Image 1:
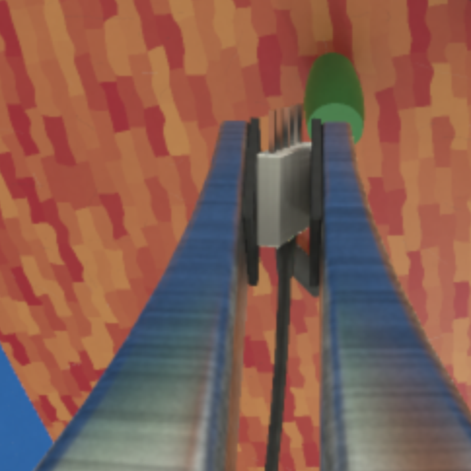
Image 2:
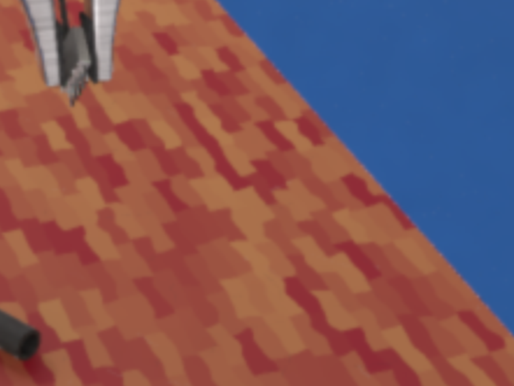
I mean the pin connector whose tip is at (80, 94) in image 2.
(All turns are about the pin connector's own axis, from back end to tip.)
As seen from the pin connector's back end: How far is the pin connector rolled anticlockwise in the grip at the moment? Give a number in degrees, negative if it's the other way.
+20
